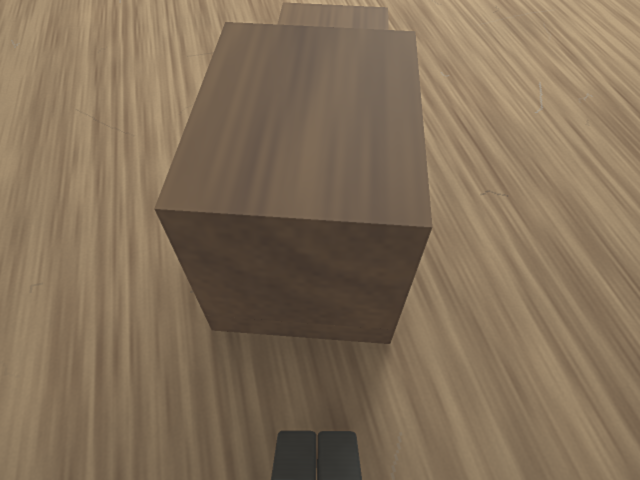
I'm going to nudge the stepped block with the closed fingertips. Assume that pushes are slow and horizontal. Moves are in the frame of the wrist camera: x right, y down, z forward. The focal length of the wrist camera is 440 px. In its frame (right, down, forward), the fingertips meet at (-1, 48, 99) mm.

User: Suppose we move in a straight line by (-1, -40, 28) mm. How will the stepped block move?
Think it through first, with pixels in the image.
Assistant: The push goes from (316, 454) to (314, 267).
In the image, it goes mostly up.
The center of mass is at (315, 153). Projected to the push's height, it's at (315, 186).
The push's line passes through the center of mass.
Pushing up, through the center of mass, slides it with almost no turn.
Answer: It slides along with almost no turn.
